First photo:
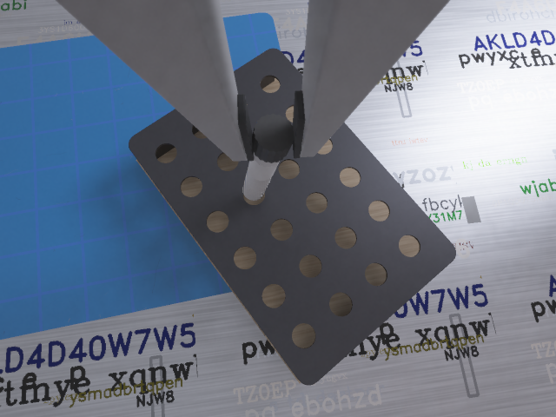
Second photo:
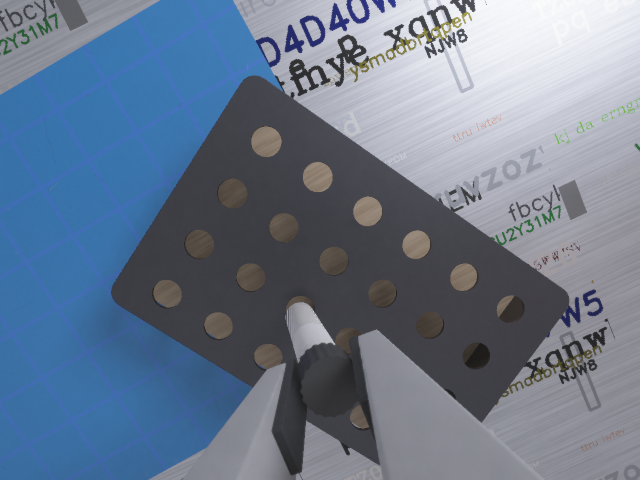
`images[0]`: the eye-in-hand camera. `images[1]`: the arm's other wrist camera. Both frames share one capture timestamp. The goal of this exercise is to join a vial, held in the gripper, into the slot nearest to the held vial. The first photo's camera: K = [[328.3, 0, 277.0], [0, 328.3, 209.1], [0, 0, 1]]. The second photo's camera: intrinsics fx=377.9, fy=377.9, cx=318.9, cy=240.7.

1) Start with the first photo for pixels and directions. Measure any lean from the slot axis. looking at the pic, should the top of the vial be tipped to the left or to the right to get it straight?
left

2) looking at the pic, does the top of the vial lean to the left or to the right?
right
